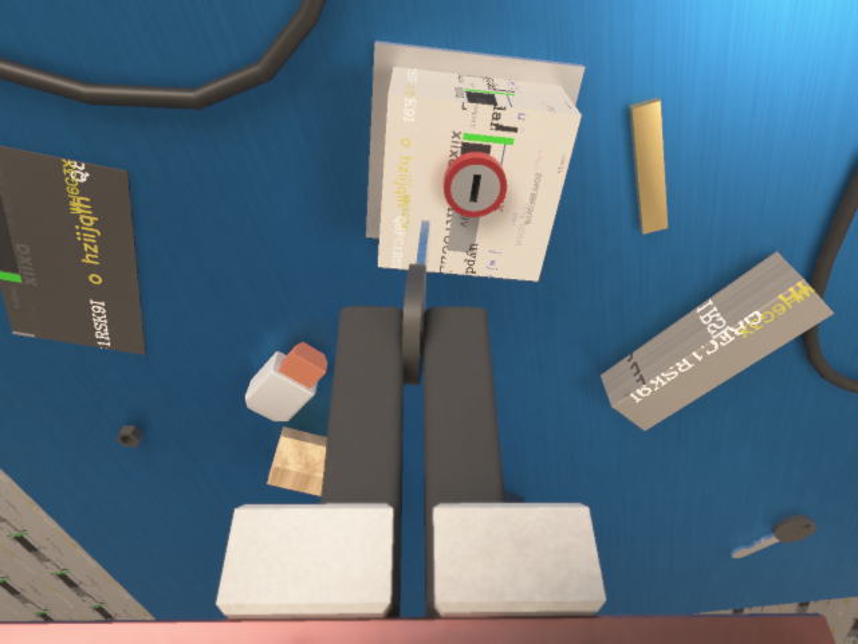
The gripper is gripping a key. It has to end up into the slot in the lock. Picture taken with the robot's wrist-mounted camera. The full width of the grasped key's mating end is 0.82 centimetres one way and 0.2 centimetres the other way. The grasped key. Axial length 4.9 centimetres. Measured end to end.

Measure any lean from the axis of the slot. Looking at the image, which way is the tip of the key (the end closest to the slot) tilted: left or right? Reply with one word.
right

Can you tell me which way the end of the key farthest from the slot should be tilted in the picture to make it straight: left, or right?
Right

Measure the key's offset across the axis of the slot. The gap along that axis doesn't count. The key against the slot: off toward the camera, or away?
toward the camera

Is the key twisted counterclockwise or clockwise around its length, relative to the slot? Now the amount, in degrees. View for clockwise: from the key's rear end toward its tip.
5 deg counterclockwise

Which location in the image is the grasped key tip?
[426, 230]

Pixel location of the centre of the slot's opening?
[475, 188]

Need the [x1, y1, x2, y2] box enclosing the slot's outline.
[469, 173, 481, 202]

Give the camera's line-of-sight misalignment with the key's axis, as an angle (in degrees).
28

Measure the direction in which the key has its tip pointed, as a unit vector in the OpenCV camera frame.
[0.05, -0.59, 0.80]

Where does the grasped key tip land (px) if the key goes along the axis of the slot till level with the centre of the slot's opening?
[426, 181]

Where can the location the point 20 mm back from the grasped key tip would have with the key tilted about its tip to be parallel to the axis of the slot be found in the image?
[426, 273]
